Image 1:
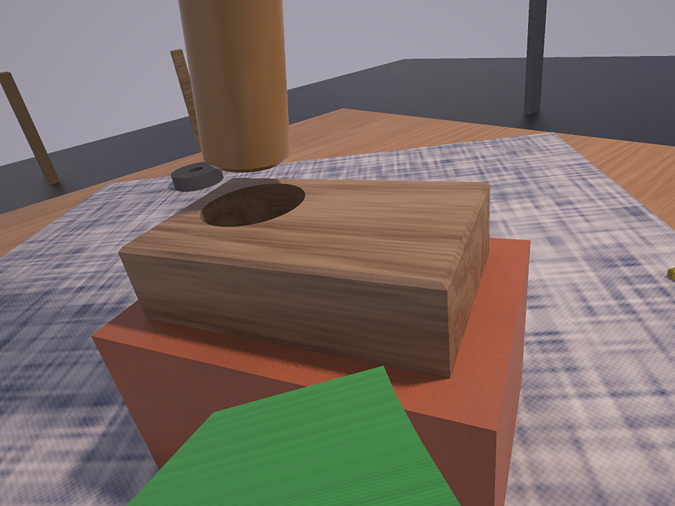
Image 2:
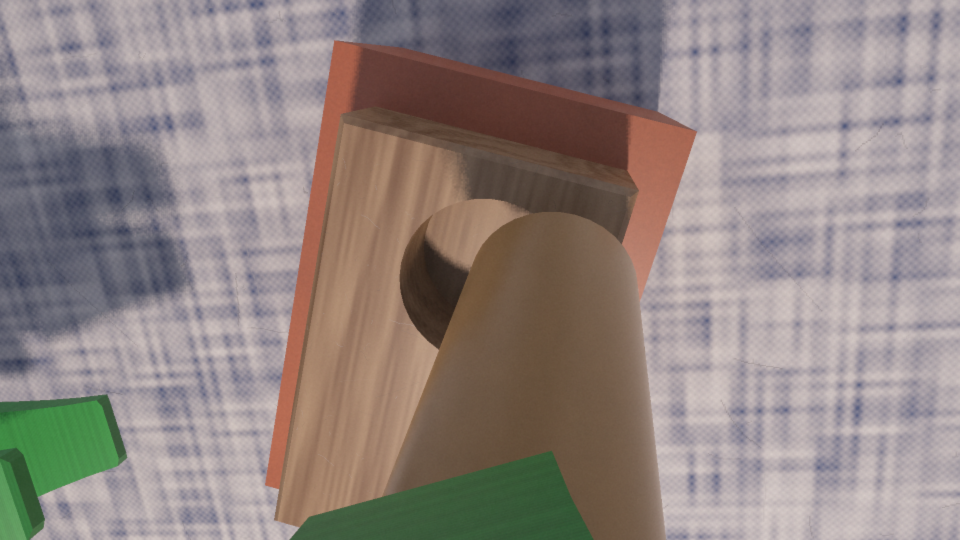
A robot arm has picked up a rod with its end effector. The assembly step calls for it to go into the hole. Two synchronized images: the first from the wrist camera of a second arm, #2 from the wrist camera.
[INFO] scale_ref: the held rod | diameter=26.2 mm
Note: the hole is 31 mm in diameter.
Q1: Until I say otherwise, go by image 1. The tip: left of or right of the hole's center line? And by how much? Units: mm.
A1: right, 2 mm
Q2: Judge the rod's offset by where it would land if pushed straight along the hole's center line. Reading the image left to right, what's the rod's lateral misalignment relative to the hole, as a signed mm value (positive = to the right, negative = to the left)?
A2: +2 mm
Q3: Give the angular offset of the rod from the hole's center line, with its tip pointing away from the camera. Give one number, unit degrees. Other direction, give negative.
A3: 6
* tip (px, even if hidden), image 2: (552, 284)
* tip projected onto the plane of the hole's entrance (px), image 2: (553, 266)
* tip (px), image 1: (247, 158)
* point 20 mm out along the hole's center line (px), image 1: (236, 135)
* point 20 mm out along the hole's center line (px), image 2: (469, 327)
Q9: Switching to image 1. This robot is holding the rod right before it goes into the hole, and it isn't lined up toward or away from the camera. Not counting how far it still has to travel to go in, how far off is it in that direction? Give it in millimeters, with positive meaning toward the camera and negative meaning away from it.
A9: -13 mm
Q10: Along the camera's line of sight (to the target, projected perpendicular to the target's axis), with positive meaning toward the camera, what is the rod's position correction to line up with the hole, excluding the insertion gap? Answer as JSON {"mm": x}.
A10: {"mm": 13}
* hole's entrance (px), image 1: (253, 203)
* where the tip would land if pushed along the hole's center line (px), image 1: (254, 188)
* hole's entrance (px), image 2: (485, 285)
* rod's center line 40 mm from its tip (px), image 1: (232, 11)
